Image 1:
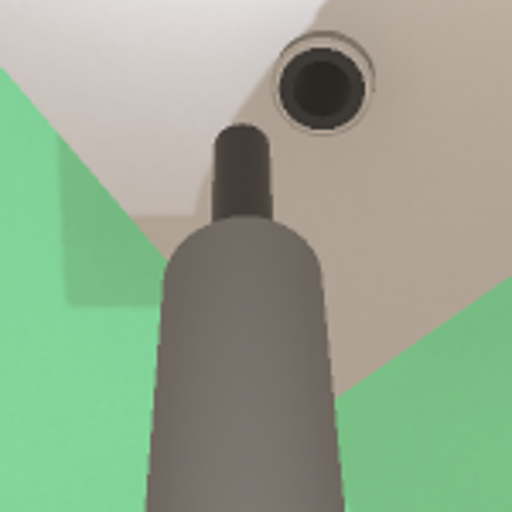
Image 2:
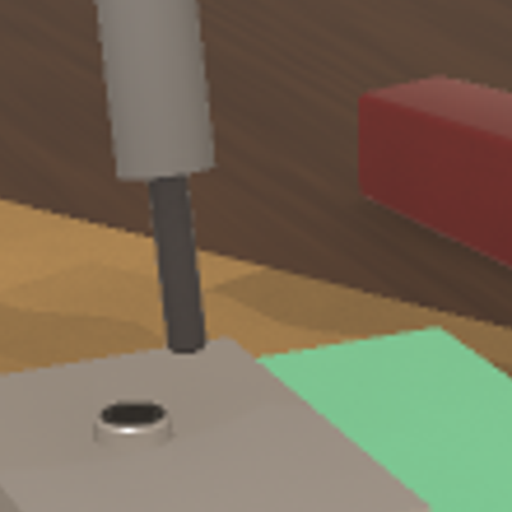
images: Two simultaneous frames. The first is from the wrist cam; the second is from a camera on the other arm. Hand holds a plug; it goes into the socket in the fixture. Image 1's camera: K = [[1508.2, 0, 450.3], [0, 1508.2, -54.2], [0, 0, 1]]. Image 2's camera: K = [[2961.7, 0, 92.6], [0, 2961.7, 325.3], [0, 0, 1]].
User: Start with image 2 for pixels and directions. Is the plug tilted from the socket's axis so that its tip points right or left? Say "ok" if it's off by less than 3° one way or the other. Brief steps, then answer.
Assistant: Tip at (188, 351)
30 mm back along its center line: (151, 48)
If it were straight, that would be at (178, 56)
The difference has a component of 26.1 px left
At about 10.45 px/mm, that's 26.1 / 10.45 = 2.5 mm
Its tail end leans asin(2.5 / 30) = 5° that way, so its tip points right
So: Right
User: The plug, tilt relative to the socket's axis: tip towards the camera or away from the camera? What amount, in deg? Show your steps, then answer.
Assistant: If it were straight, the plug would be seen about 69° from end-on
It's seen about 80° from end-on
Its tail end leans 80 - 69 = 11° away from the camera, so its tip points towards the camera
So: 11° towards
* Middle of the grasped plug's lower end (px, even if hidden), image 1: (241, 144)
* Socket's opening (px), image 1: (322, 89)
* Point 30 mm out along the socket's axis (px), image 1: (277, 251)
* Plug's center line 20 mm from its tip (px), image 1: (243, 304)
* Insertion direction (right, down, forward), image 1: [0.00, -0.21, 0.98]
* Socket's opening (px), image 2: (132, 414)
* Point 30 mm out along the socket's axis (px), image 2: (121, 123)
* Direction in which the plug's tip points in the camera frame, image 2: [0.12, 0.98, 0.17]
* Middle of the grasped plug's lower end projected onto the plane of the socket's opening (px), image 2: (189, 410)
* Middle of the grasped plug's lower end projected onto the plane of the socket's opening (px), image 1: (252, 116)
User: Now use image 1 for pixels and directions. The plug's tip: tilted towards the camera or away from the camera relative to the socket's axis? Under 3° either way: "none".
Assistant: Towards
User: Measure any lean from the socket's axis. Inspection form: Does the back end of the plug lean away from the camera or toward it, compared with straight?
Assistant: The back end leans 6° away from the camera.
